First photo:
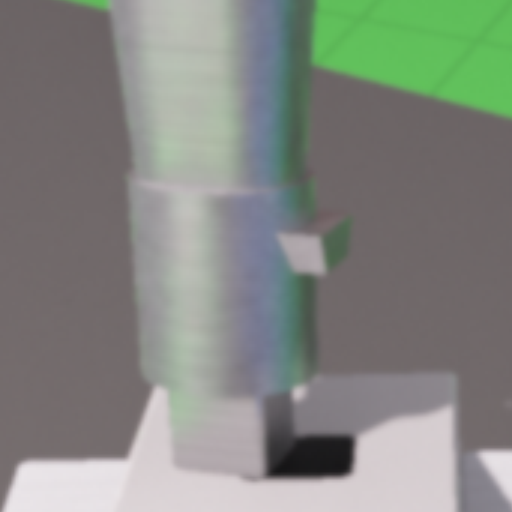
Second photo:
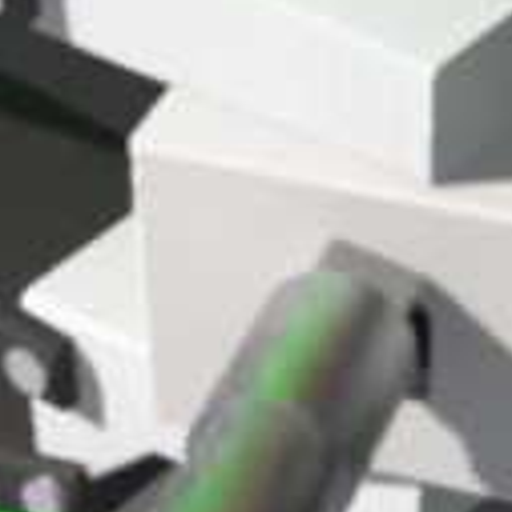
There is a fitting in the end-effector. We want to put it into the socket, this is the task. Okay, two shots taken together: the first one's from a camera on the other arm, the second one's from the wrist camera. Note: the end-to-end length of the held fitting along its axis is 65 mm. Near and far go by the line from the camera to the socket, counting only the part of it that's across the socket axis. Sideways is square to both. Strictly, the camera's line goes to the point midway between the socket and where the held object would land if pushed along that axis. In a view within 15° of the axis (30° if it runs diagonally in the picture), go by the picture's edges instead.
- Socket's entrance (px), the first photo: [298, 457]
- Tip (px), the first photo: [234, 457]
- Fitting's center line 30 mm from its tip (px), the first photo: [215, 53]
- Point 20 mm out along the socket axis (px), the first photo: [281, 200]
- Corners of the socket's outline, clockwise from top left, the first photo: [247, 436], [356, 434], [352, 478], [237, 481]
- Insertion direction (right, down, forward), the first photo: [0.03, 0.87, 0.50]
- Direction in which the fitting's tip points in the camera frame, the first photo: [-0.01, 0.88, 0.47]
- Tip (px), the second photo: [366, 291]
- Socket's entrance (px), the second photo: [374, 345]
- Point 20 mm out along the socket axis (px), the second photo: [280, 501]
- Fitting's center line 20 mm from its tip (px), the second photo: [276, 457]
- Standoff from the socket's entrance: 0.4 mm
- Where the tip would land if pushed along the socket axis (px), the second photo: [367, 289]
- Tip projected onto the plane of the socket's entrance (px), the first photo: [234, 461]

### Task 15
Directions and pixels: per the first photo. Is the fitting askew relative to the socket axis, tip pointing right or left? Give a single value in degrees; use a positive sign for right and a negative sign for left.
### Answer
-2

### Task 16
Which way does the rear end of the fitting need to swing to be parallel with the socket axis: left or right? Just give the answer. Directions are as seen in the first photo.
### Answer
Left

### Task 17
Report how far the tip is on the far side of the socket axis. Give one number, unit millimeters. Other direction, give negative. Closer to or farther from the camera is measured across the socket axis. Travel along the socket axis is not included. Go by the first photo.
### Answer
-0.1

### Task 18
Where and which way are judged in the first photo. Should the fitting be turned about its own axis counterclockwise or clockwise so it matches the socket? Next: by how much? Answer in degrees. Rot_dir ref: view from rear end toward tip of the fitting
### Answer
Counterclockwise, 16°

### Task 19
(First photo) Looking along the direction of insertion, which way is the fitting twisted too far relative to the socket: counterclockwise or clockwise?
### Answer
clockwise

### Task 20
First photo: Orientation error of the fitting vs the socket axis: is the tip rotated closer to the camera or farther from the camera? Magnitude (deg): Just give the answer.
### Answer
Closer, 1°

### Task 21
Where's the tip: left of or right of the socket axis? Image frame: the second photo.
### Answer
Left

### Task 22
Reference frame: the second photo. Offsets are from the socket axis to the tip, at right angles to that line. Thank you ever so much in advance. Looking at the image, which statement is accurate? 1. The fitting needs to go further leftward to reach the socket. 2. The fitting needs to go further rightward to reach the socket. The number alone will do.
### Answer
2
